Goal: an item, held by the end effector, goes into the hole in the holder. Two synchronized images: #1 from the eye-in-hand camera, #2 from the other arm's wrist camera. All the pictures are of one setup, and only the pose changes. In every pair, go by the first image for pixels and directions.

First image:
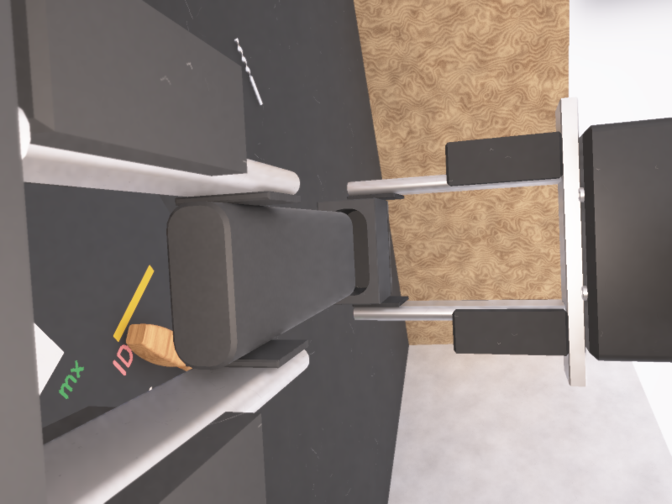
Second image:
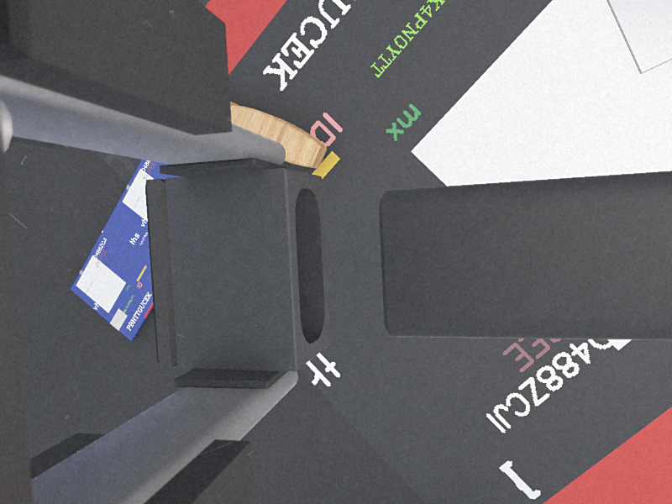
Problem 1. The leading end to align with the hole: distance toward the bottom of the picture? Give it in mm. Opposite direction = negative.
0

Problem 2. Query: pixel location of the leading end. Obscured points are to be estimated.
(337, 254)

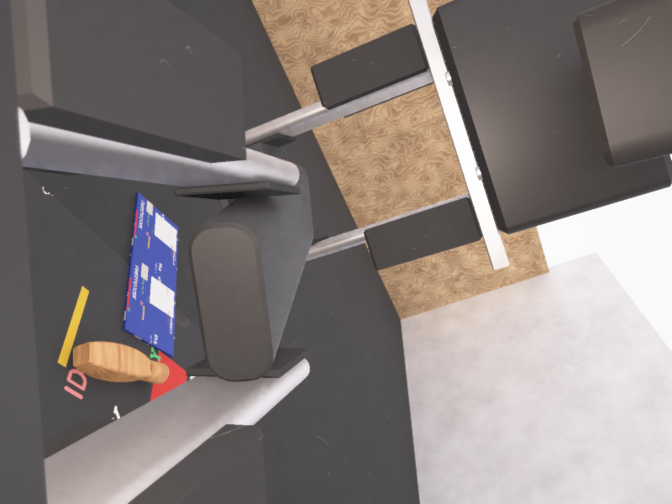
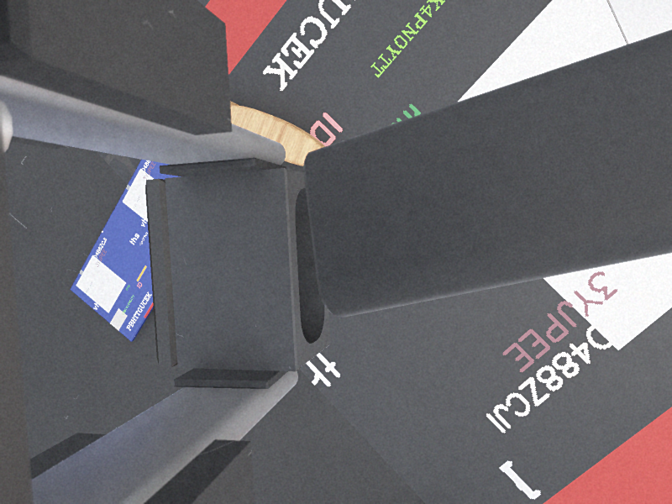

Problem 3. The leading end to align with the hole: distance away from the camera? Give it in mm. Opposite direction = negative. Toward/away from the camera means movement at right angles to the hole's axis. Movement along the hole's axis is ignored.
20

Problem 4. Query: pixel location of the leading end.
(293, 207)

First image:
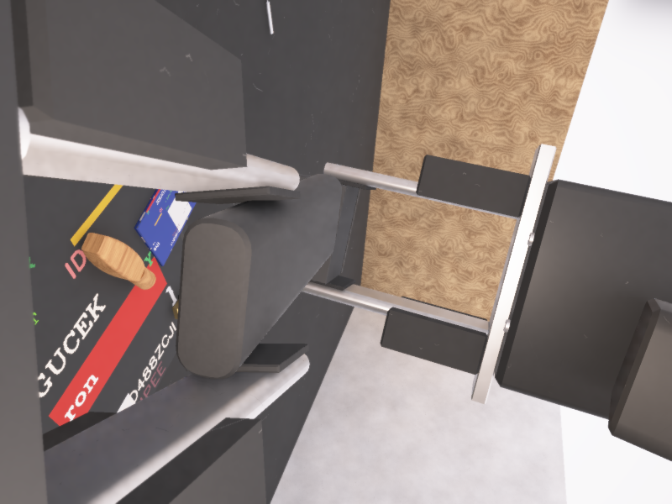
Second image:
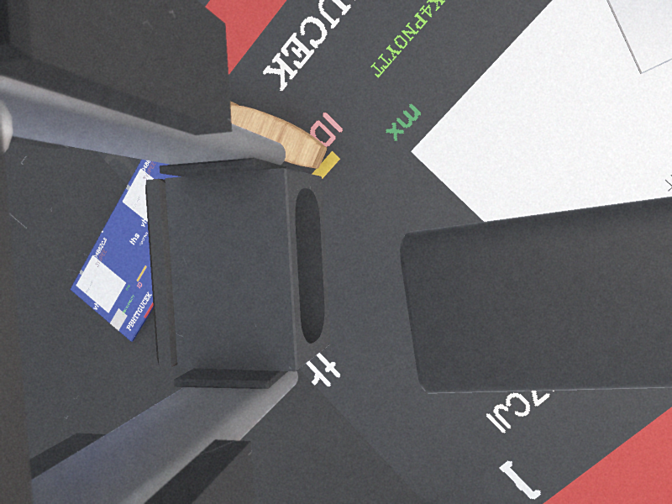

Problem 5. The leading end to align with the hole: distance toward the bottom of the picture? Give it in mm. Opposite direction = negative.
7

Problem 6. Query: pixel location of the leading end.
(320, 216)

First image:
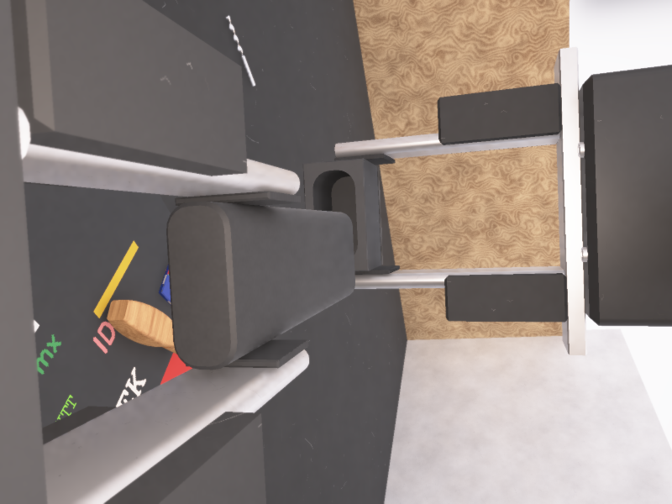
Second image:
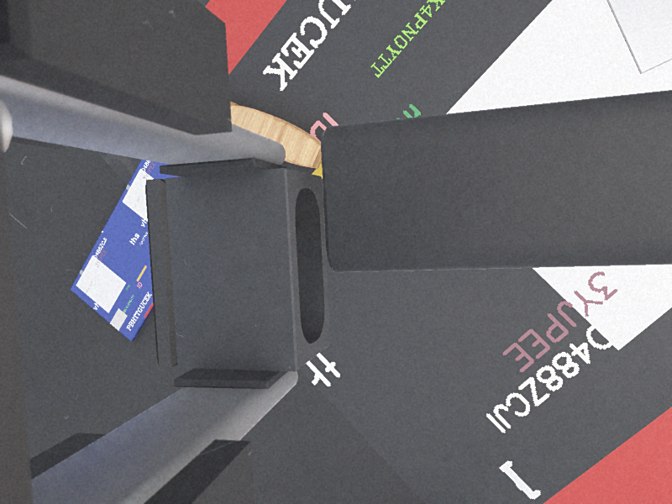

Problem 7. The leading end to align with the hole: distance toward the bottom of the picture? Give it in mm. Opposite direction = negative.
-14

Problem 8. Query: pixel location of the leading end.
(337, 254)
